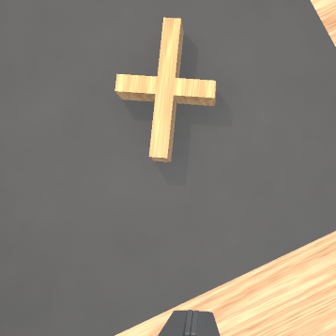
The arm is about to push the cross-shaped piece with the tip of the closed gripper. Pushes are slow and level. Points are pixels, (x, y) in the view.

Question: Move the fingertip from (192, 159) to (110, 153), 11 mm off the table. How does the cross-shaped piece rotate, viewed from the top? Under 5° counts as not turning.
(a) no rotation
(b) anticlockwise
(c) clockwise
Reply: c
